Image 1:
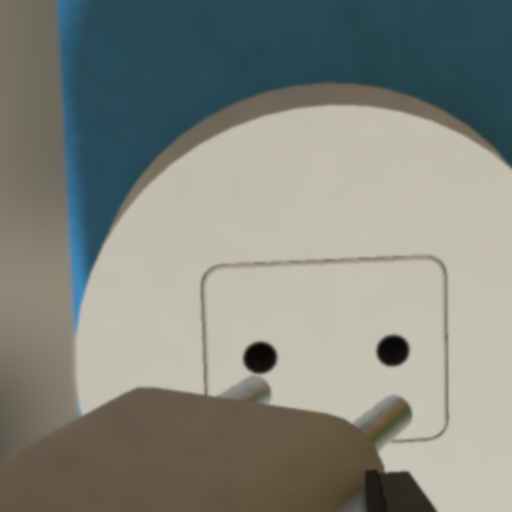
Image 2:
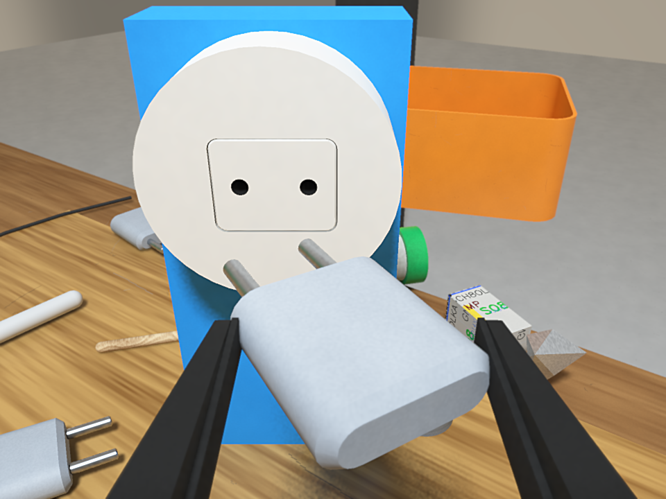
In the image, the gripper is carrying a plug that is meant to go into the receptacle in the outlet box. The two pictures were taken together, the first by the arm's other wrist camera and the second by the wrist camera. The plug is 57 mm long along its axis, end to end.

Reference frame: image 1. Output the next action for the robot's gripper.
Swing the plug's rear end 30° right and 5° to the far side, pivoting on its tip. Move the plug 0.9 mm right and 4.6 mm to the far side. Then guide it straight in.
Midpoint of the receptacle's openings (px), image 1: x=327, y=354
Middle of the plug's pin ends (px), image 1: x=326, y=400
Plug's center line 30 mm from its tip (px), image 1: x=189, y=498
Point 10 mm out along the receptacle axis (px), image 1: x=330, y=378
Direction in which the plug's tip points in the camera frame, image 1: [0.39, -0.13, 0.91]
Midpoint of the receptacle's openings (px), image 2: x=274, y=187
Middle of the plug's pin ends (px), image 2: x=269, y=255
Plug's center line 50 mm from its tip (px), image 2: x=392, y=389
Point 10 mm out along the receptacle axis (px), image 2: x=270, y=202
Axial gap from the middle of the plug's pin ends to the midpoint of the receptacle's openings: 29.6 mm
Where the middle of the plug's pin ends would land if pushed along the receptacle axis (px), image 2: x=279, y=202
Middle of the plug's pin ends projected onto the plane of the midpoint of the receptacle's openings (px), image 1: x=316, y=324
